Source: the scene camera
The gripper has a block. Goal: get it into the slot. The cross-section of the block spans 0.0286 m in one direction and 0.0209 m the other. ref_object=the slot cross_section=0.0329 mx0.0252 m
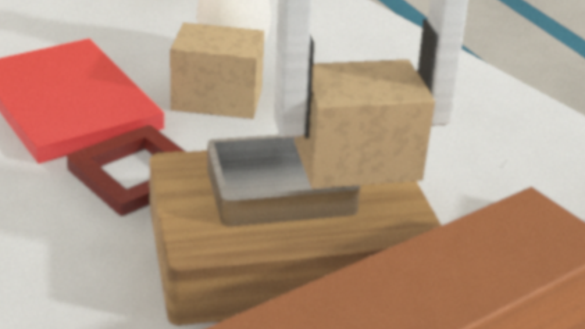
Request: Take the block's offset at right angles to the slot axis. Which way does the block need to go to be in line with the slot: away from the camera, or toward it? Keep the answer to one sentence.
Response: It needs to go away from the camera.
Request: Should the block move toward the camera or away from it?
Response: away
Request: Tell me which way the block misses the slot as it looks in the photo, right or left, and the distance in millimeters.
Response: Right, 19 millimeters
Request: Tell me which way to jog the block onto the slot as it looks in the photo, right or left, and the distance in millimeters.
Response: Left, 19 millimeters
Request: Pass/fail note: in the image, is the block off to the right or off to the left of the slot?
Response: Off to the right
